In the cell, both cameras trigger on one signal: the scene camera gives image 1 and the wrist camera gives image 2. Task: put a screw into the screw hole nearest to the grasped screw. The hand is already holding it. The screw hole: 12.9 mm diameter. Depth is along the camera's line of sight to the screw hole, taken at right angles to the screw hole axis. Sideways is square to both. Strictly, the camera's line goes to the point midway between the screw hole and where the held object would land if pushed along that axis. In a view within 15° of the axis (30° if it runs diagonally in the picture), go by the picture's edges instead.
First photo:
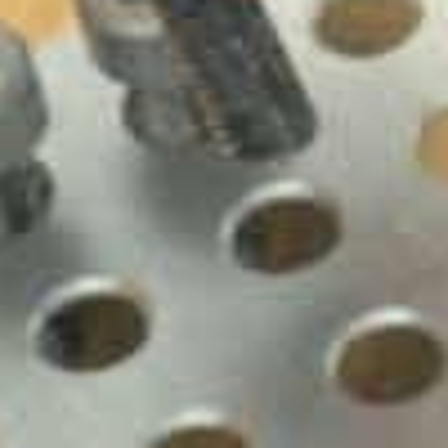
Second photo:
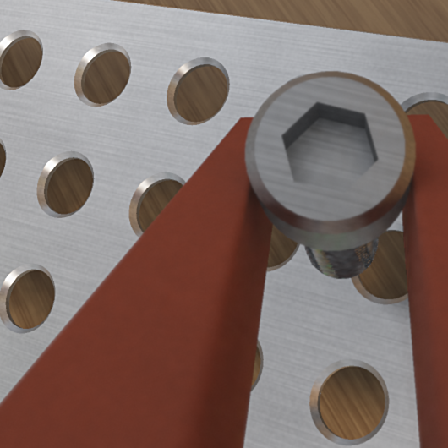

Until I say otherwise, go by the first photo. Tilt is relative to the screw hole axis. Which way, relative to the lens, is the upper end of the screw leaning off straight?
Away from the lens

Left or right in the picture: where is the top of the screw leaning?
Left

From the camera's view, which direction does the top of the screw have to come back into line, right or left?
Right

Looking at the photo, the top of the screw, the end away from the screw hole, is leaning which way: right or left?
left

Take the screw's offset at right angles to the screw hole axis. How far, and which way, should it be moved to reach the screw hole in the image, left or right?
1 mm left

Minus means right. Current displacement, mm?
-1 mm

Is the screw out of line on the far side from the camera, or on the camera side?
On the camera side, 2 mm.
